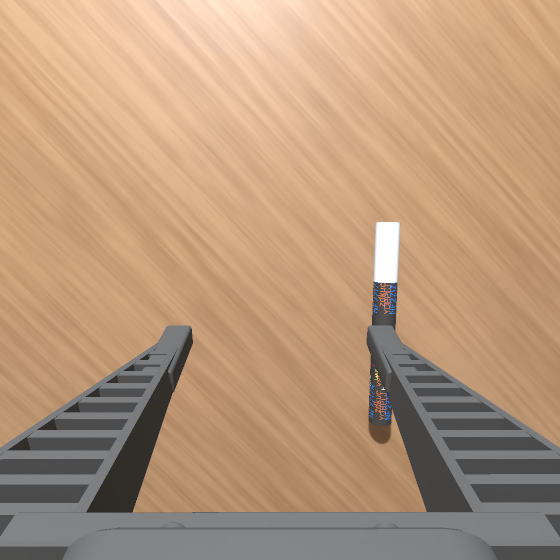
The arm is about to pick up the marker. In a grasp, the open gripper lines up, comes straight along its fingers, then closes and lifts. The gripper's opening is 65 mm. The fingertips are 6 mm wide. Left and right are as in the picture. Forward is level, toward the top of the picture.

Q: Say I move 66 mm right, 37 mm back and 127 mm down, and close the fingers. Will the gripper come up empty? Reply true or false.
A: false

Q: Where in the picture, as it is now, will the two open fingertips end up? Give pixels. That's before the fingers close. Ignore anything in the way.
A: (327, 342) and (420, 342)
